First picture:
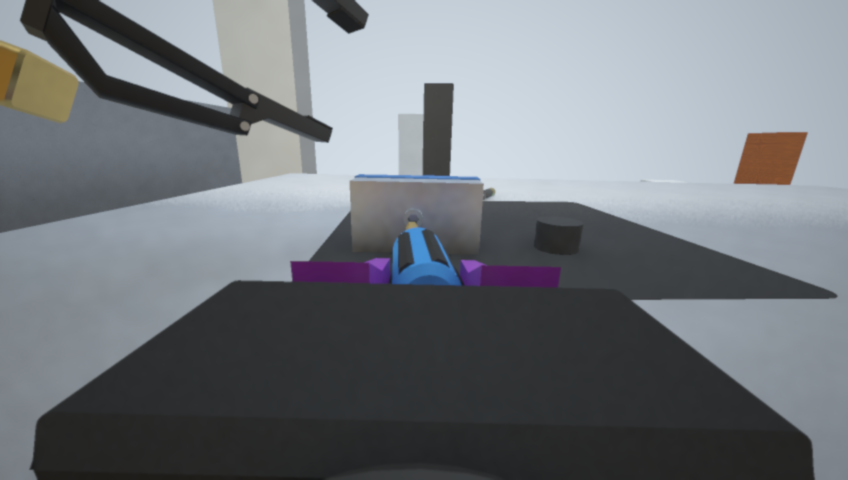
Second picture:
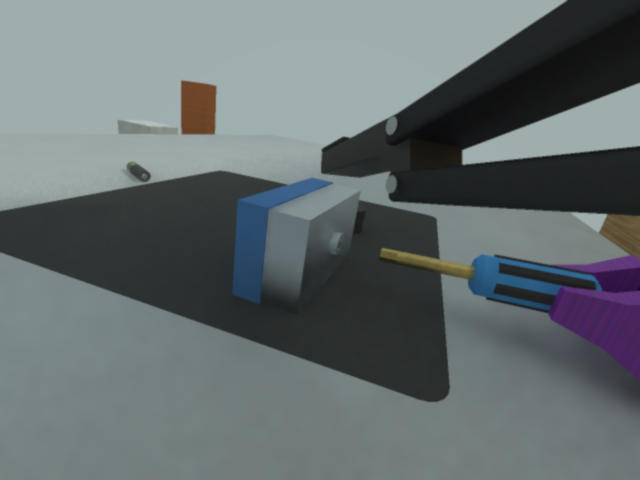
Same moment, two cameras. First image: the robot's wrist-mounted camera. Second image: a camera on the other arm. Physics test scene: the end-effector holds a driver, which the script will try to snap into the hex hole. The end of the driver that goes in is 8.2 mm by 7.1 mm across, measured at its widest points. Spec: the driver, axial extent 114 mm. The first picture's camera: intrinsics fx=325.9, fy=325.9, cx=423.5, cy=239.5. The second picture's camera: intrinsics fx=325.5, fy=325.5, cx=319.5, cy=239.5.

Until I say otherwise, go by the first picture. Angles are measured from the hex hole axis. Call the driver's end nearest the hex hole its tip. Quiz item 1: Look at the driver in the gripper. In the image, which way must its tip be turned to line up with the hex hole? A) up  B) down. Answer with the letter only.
A

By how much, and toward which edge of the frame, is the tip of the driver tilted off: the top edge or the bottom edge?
2.1° toward the bottom edge

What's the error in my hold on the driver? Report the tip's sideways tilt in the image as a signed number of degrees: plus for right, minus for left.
-5.4°

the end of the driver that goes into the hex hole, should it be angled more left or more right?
right
